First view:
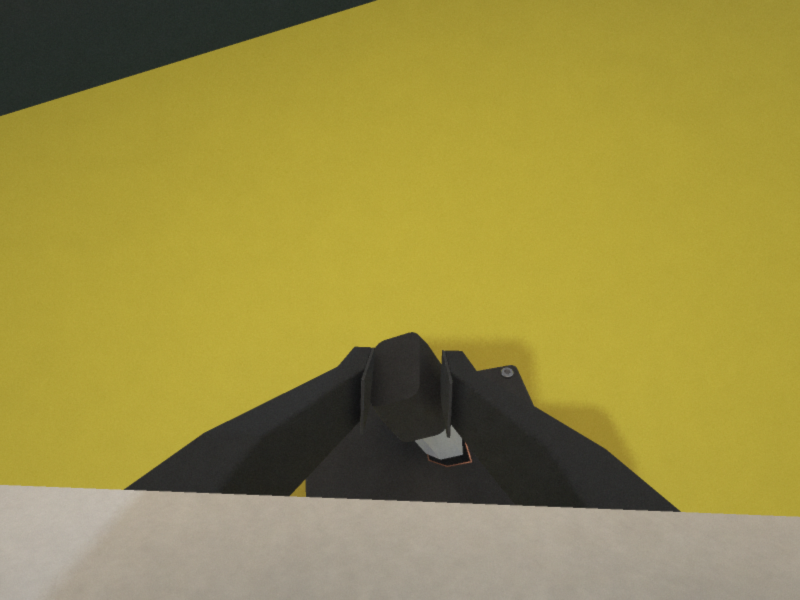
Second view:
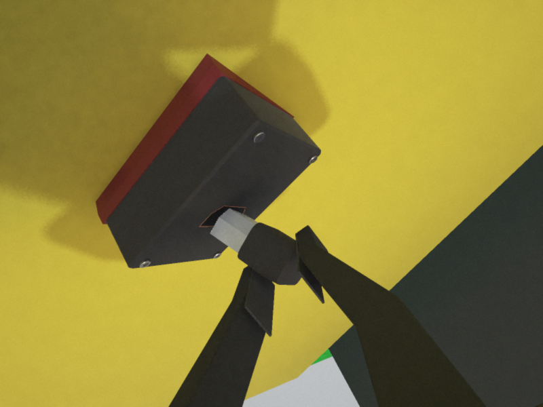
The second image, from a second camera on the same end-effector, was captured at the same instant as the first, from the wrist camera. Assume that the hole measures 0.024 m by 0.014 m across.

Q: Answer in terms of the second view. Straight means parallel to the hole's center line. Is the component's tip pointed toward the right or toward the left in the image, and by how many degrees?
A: Toward the left, 19°
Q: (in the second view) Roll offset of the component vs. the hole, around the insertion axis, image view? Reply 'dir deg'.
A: cw 11
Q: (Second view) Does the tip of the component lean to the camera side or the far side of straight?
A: It leans to the far side, by 11°.
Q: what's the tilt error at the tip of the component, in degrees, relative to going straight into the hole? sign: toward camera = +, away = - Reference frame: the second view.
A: -11°
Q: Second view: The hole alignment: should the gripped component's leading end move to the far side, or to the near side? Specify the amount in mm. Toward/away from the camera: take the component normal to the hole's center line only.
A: 0.0 mm
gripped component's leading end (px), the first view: x=443, y=428
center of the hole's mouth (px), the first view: x=443, y=436
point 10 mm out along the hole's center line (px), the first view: x=442, y=419
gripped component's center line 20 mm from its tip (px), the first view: x=420, y=399
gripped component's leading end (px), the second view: x=230, y=224
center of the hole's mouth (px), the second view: x=225, y=216
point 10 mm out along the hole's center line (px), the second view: x=236, y=232
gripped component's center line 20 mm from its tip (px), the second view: x=262, y=245
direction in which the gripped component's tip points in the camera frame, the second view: [-0.78, -0.44, 0.45]
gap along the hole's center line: 4.7 mm
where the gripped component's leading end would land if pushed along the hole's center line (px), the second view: x=225, y=216
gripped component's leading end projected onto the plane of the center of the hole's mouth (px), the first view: x=443, y=436
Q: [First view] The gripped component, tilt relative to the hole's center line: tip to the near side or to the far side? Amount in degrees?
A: 4 degrees to the far side
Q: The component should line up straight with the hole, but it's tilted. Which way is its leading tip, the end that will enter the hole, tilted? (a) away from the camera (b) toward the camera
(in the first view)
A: a
